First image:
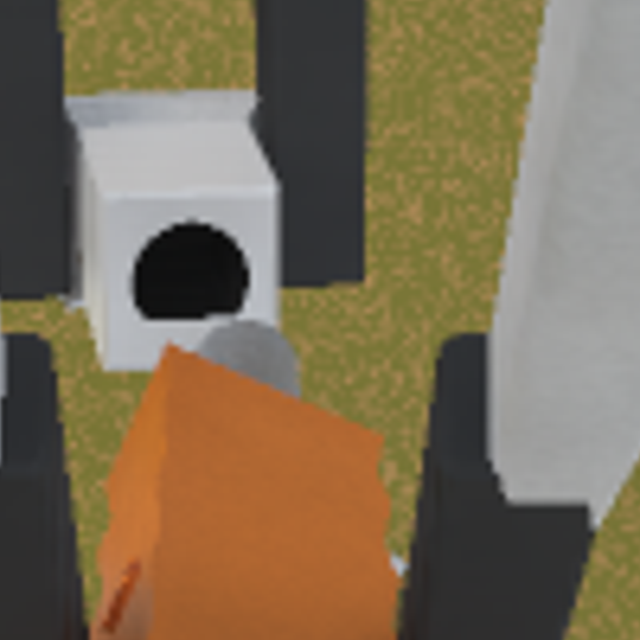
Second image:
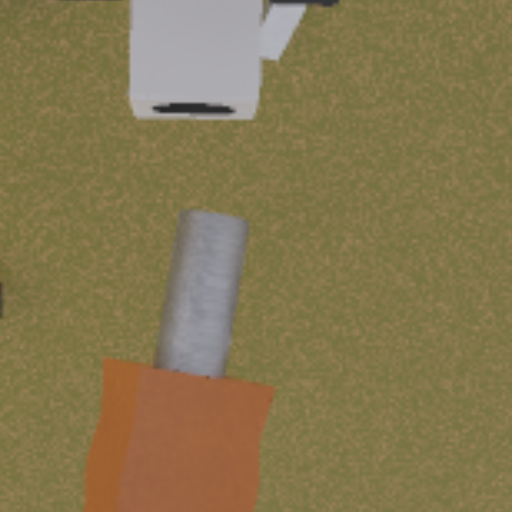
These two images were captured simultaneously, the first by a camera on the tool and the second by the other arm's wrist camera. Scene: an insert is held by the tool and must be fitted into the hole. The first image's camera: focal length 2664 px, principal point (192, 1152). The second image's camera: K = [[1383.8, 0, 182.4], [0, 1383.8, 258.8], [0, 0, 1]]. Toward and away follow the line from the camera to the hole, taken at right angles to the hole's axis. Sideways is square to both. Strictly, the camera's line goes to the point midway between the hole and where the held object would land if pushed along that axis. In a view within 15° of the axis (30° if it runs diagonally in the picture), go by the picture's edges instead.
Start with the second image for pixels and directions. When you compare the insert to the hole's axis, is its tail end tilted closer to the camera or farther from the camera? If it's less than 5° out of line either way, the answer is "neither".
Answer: neither
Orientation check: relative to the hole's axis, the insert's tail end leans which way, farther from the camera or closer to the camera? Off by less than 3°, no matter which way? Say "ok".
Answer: ok
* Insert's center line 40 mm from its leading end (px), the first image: (242, 597)
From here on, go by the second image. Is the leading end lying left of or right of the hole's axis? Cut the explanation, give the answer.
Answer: Right
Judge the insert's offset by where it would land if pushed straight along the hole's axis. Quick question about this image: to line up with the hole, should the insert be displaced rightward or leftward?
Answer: It should be displaced leftward.
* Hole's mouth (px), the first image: (190, 282)
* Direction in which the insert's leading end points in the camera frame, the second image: [0.17, -0.99, 0.05]
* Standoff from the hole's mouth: 11.3 mm
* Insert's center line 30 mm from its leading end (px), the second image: (170, 483)
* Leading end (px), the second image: (215, 215)
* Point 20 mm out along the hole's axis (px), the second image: (189, 292)
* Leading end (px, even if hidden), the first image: (244, 371)
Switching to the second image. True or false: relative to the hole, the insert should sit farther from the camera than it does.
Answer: False
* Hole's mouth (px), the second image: (193, 109)
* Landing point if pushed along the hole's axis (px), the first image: (224, 320)
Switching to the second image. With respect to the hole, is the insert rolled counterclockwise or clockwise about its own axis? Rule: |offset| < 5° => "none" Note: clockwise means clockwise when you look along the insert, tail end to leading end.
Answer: Clockwise
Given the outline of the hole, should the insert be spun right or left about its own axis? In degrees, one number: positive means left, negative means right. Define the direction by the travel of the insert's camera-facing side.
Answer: 24
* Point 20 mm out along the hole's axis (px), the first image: (224, 372)
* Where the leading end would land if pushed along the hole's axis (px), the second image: (217, 114)
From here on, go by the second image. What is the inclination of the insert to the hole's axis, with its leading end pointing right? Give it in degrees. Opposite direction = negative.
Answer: 8
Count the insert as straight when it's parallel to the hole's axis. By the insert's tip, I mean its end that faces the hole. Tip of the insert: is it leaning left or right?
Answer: Right.
